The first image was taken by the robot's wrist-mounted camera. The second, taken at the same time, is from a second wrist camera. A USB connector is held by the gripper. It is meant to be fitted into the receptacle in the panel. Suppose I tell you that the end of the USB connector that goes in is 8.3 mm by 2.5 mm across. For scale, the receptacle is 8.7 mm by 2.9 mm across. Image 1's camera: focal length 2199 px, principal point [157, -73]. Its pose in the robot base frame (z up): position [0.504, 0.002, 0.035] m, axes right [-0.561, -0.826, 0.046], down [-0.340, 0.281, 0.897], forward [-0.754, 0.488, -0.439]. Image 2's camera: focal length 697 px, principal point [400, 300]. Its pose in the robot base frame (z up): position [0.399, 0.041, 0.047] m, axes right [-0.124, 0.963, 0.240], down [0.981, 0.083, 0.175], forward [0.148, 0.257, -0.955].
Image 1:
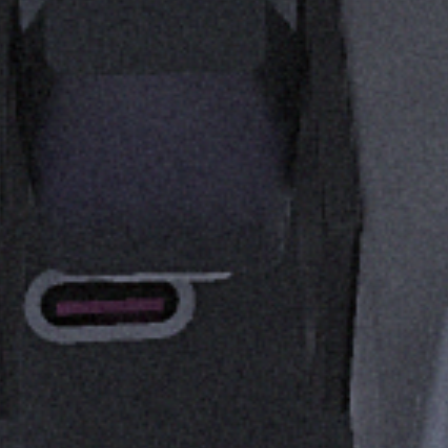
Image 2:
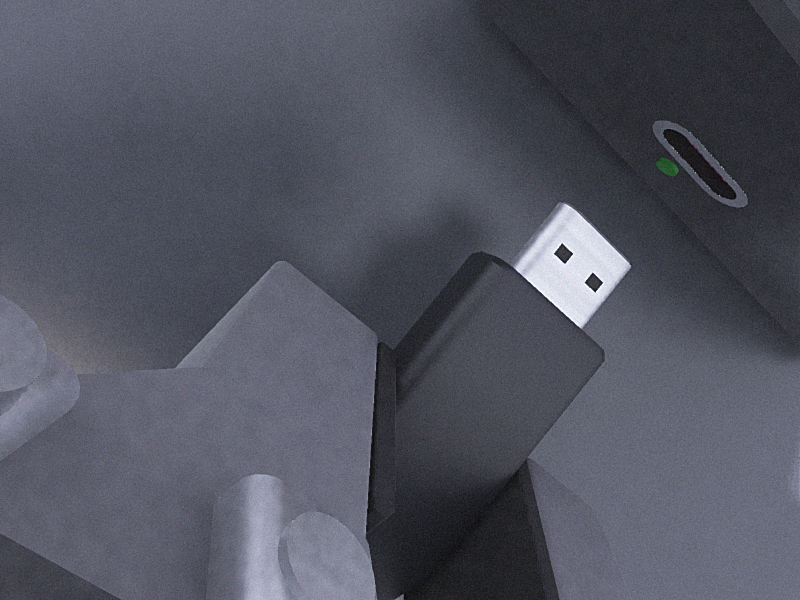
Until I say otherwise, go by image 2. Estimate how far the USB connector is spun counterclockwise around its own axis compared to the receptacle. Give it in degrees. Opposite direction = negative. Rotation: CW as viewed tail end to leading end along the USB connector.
-2
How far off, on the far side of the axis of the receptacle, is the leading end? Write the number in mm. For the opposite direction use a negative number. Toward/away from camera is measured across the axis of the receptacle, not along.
-2.3
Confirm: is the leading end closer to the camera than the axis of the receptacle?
Yes
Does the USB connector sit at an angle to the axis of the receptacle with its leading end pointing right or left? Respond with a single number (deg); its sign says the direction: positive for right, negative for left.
-1
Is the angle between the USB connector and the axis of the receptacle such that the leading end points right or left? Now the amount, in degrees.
Left, 1°
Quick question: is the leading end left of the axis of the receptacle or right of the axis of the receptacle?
Left
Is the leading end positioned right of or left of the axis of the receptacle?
Left
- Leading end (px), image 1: [167, 261]
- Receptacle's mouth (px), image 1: [109, 302]
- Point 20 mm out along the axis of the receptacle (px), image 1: [99, 198]
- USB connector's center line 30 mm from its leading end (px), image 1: [157, 67]
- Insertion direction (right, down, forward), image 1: [0.01, 0.44, 0.90]
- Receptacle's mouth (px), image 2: [700, 164]
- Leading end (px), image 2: [596, 233]
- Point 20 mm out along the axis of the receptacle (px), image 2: [546, 351]
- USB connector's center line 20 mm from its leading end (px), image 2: [439, 429]
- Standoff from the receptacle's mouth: 10.3 mm
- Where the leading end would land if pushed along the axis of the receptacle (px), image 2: [678, 134]
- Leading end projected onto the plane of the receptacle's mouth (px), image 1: [167, 310]
